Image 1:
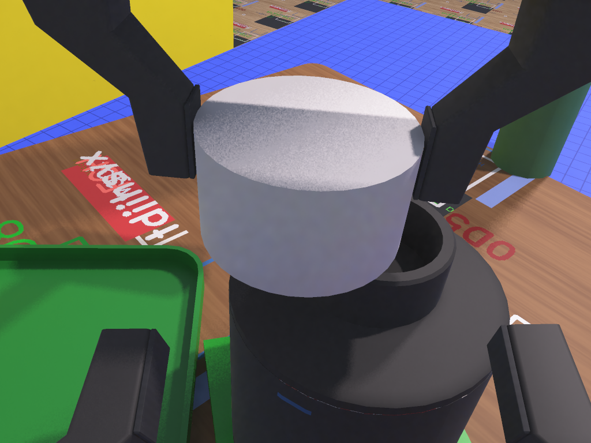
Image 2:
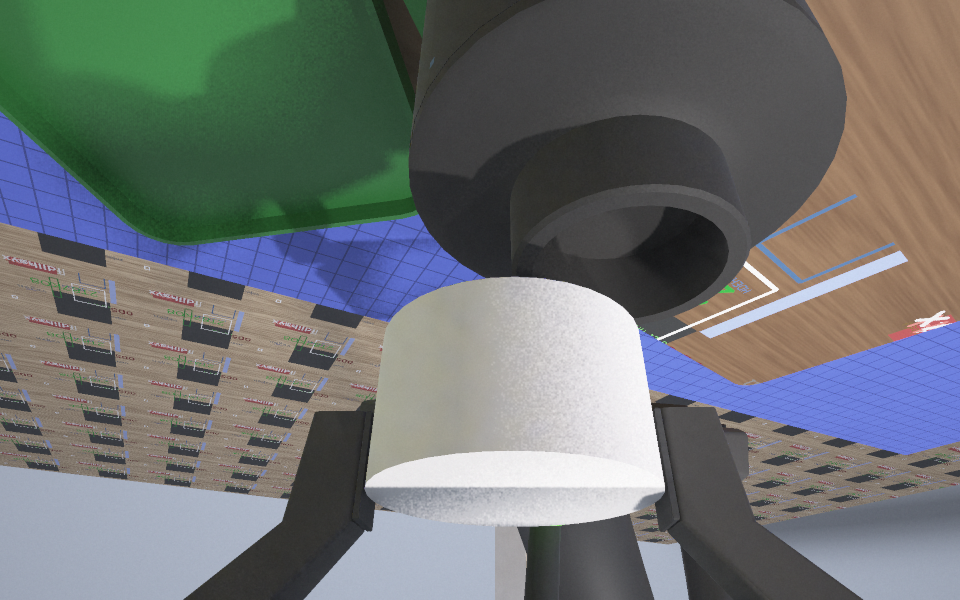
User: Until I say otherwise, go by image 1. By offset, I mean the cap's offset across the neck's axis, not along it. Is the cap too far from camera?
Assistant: No
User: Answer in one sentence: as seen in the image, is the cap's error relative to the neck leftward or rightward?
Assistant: Its error is leftward.
